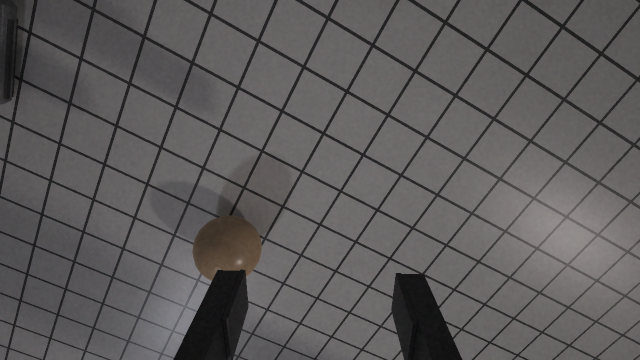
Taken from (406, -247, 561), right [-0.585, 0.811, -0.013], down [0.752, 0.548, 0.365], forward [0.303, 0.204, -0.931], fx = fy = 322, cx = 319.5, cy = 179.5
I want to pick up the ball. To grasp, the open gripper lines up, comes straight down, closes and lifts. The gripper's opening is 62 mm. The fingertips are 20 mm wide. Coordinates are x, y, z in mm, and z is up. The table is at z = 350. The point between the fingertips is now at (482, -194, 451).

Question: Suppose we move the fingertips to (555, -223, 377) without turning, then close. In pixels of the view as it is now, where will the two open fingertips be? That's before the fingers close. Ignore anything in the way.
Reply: (180, 264) and (270, 266)

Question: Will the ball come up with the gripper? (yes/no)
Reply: yes

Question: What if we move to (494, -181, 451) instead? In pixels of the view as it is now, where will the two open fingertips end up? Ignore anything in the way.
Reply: (258, 318) and (397, 321)

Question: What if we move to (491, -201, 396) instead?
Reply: (250, 229) and (355, 231)
